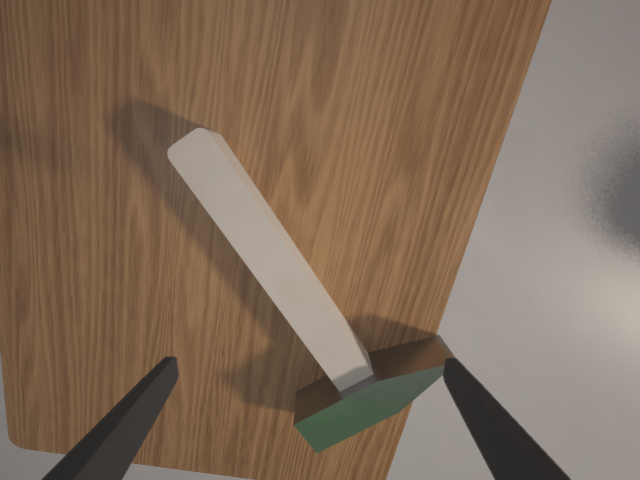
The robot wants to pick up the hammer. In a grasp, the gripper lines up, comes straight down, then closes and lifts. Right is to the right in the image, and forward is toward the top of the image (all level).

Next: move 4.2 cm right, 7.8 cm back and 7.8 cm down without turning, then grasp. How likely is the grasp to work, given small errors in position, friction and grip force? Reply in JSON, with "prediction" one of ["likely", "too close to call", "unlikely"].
{"prediction": "unlikely"}

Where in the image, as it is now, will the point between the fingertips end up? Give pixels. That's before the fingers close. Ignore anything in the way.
[371, 384]

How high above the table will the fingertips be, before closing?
2.0 cm
